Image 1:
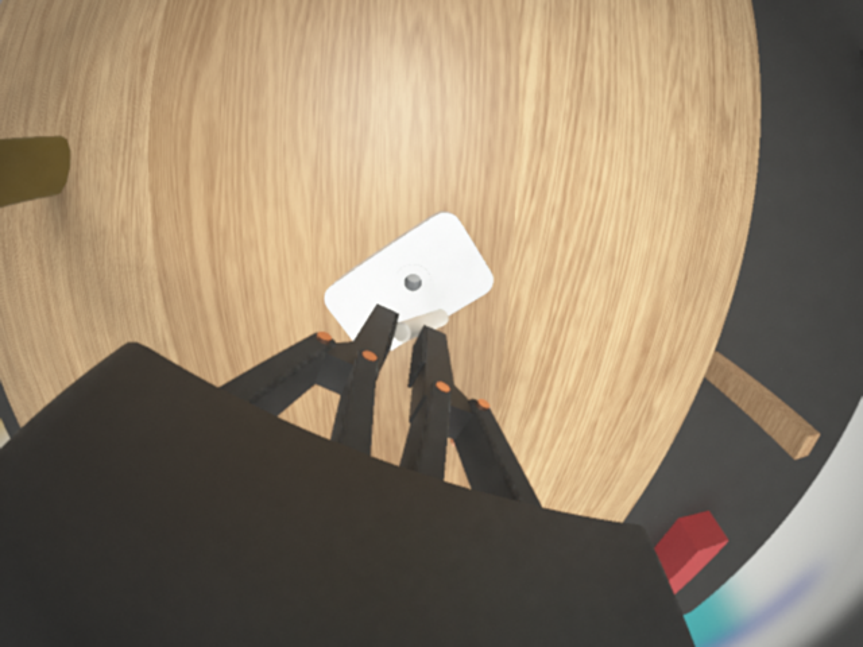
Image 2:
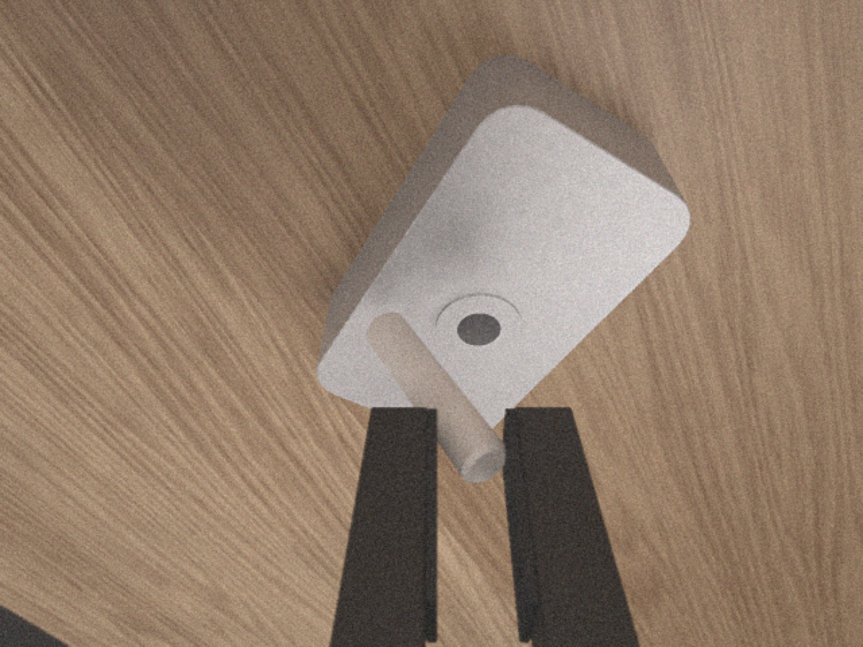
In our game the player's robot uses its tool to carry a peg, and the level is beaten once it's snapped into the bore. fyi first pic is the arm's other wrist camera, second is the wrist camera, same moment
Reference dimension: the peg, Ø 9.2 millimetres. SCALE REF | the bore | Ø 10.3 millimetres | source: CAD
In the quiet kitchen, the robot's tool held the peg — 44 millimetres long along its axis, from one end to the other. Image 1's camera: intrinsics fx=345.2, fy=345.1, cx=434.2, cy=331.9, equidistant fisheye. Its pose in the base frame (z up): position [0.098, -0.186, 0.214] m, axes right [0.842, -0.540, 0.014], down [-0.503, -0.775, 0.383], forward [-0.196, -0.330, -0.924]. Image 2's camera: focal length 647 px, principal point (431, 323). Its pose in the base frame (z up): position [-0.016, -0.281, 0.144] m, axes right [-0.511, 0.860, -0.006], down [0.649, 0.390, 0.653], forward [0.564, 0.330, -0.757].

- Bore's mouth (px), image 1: (412, 282)
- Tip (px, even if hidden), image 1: (441, 316)
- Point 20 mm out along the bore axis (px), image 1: (411, 292)
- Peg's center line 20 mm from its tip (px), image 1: (424, 323)
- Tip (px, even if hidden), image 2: (384, 327)
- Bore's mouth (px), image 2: (478, 329)
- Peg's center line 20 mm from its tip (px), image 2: (425, 383)
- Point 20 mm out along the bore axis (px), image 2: (483, 391)
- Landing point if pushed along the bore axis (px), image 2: (386, 302)
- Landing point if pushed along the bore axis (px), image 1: (440, 311)

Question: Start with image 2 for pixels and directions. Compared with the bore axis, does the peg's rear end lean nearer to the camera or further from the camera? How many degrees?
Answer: Nearer, 4 degrees

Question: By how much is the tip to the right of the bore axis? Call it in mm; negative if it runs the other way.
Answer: -21

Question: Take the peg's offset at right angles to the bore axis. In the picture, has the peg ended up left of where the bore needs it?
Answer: Yes

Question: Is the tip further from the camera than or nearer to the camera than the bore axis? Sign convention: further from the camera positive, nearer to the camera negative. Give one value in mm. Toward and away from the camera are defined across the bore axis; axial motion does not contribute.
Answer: -8

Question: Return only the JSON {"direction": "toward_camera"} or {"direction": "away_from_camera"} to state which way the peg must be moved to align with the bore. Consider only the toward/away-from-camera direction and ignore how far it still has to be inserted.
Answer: {"direction": "away_from_camera"}

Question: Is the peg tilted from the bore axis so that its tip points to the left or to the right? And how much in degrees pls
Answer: Left, 27 degrees

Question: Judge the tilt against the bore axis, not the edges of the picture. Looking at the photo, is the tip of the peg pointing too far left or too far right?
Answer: It's pointing too far left.
